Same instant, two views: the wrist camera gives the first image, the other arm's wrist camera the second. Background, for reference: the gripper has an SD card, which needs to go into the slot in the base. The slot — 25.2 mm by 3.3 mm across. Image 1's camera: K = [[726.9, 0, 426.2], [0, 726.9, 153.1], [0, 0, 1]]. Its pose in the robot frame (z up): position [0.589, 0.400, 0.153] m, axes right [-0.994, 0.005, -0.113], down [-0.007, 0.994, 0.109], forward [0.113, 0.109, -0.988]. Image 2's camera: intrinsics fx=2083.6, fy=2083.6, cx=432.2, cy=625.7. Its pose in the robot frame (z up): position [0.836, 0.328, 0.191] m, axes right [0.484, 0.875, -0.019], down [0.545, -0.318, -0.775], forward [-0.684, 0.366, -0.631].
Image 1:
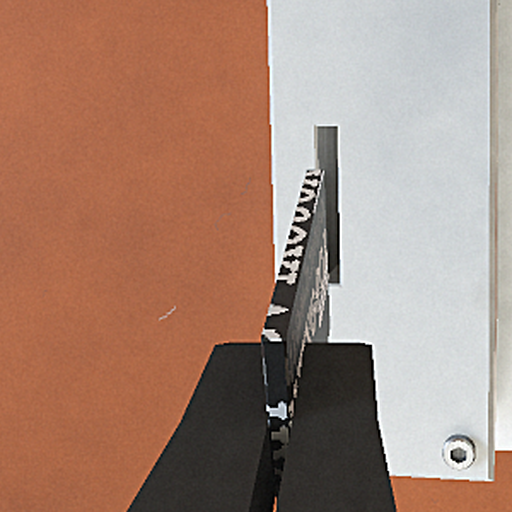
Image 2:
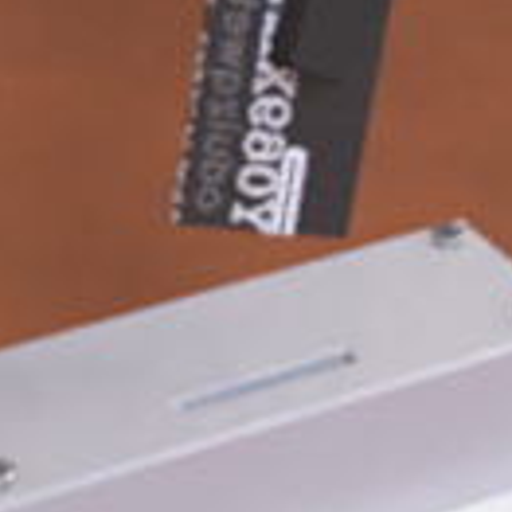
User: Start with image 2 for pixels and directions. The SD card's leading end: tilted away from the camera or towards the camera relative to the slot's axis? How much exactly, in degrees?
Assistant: Towards, 15°

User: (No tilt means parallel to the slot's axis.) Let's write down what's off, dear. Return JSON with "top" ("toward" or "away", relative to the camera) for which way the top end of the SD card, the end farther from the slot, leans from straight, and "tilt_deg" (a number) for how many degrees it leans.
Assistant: {"top": "away", "tilt_deg": 15}
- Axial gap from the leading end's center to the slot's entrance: 19.8 mm

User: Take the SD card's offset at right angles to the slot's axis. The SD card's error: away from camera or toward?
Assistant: Away from the camera.
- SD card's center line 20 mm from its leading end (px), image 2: (287, 74)
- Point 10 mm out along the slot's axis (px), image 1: (311, 219)
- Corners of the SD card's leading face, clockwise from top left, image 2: (171, 221), (340, 235), (346, 239), (177, 225)

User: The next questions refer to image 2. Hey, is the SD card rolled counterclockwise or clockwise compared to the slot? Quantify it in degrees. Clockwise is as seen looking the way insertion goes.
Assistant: Clockwise, 2°
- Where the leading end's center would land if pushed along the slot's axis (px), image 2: (271, 362)
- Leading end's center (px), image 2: (260, 230)

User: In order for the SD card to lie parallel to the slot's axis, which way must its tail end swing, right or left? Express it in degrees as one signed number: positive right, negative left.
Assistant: -14

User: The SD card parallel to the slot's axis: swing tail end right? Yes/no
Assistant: No
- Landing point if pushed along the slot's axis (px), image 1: (351, 221)
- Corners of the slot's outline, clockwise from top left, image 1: (316, 126), (336, 126), (339, 284), (319, 284)
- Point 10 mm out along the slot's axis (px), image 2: (262, 314)
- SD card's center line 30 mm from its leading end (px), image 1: (285, 428)
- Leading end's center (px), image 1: (319, 252)
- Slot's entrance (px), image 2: (267, 379)
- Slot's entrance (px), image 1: (328, 206)

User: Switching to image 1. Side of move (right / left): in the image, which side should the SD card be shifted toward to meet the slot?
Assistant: Left

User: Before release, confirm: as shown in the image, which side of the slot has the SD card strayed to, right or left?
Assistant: Right

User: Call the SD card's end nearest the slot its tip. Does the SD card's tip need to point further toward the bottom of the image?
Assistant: Yes

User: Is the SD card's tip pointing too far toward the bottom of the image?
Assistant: No
